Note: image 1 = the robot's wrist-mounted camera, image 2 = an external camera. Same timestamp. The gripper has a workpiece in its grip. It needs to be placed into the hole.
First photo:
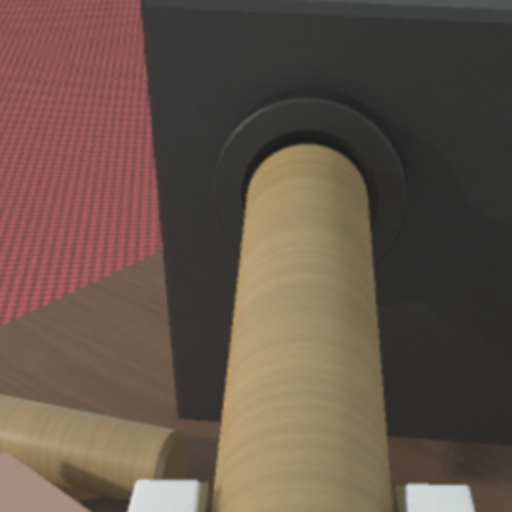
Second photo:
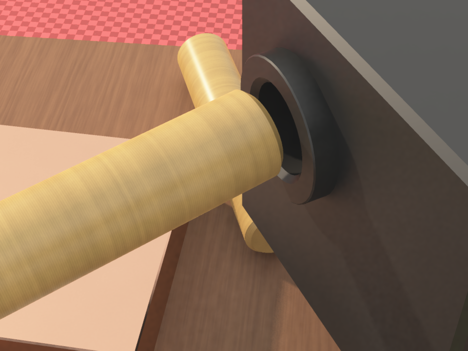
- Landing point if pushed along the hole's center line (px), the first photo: [309, 191]
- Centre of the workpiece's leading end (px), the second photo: [260, 130]
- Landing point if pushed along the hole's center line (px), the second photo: [275, 125]
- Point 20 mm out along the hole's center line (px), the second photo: [206, 154]
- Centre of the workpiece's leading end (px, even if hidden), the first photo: [307, 199]
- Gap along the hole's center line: 4 mm
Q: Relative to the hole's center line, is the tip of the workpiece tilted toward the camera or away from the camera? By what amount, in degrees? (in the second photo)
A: 1° away
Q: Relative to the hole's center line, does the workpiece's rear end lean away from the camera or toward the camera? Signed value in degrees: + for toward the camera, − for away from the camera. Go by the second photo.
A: 1
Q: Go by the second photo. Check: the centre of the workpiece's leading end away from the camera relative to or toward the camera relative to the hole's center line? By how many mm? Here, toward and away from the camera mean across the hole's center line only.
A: 2 mm toward
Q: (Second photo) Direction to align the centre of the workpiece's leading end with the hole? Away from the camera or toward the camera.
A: Away
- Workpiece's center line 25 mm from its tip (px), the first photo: [306, 262]
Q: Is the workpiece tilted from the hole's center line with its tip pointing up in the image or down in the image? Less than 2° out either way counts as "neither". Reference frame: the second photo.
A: Up
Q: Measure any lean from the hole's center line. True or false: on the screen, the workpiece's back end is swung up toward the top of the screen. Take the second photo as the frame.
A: False
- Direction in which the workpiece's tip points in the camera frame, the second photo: [0.84, -0.43, 0.32]
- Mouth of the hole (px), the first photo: [309, 200]
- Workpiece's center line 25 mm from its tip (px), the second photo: [177, 171]
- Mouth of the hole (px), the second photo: [274, 131]
